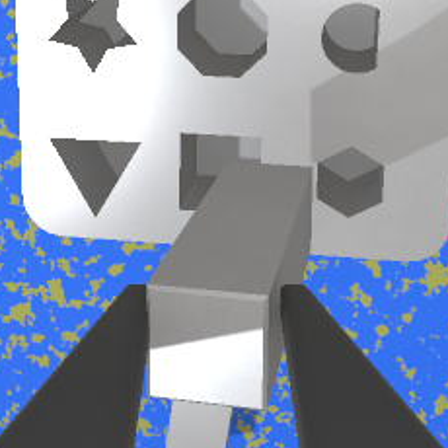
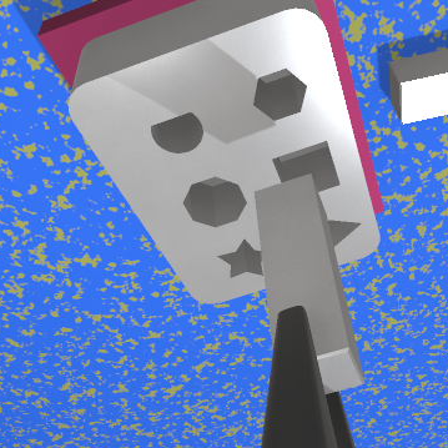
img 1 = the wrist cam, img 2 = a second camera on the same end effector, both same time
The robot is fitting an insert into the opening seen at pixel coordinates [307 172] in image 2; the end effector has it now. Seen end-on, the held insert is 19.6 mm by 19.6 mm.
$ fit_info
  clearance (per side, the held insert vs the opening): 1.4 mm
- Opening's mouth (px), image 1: [219, 174]
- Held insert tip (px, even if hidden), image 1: [269, 203]
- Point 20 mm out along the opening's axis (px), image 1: [208, 201]
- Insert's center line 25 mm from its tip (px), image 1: [251, 244]
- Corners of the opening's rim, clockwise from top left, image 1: [179, 132], [261, 137], [259, 215], [179, 209]
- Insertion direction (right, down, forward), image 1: [0.14, -0.22, 0.96]
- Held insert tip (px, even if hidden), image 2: [291, 202]
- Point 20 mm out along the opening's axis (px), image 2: [315, 203]
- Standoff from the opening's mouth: 36 mm
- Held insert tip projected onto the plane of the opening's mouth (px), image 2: [278, 144]
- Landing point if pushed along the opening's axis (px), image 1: [281, 154]
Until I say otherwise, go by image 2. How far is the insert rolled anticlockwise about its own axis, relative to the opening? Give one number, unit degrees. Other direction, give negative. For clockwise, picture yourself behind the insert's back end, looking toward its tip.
+1
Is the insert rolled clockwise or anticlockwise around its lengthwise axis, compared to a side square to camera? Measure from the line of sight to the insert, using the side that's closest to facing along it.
Anticlockwise
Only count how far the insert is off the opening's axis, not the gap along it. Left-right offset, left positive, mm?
8 mm
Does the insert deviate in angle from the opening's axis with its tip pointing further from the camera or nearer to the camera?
Nearer
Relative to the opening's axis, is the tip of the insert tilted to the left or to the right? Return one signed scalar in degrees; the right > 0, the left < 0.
+2
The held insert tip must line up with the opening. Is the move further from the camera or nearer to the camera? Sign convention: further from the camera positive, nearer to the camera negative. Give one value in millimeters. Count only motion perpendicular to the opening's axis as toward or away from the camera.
+16
